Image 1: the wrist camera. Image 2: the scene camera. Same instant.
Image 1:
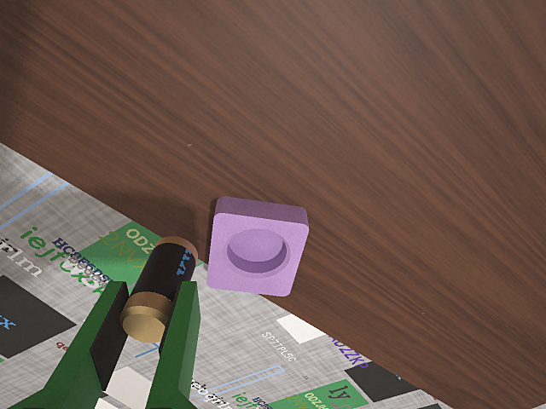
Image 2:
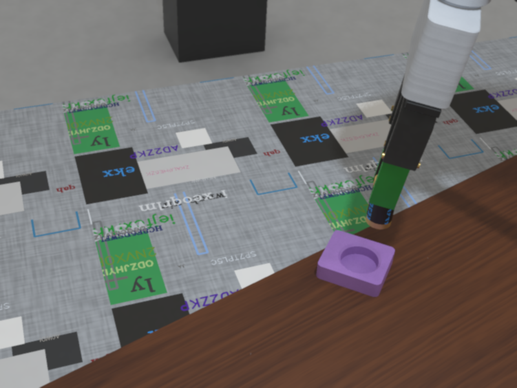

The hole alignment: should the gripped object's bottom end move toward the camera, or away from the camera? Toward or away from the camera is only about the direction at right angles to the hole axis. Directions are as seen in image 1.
Away
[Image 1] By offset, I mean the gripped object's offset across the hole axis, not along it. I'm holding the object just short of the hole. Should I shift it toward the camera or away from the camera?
I should shift it away from the camera.
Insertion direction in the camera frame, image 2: [-0.04, 0.76, 0.65]
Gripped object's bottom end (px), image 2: (377, 223)
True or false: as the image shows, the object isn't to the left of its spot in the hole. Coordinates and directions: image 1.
False
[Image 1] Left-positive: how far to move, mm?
-38.6 mm
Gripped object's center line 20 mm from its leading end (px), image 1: (164, 280)
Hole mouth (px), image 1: (256, 254)
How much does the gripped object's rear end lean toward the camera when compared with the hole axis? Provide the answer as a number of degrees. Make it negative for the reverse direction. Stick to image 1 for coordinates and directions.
1
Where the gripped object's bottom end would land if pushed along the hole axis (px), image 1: (180, 241)
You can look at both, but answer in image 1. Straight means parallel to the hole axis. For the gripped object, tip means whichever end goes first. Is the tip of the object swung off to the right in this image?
Yes.
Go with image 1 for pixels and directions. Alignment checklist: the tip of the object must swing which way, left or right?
left
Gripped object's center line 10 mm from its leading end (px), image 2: (380, 213)
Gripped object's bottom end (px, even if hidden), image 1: (177, 250)
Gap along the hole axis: 6.9 mm
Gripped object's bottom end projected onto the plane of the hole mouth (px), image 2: (376, 229)
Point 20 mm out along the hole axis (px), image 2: (363, 239)
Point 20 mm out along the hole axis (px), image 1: (255, 284)
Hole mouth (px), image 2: (359, 257)
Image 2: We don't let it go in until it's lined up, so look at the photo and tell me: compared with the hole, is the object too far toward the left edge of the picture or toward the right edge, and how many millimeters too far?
Toward the right edge, 8.9 mm
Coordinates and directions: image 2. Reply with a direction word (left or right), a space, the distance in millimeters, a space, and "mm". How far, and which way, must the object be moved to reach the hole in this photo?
left 8.9 mm
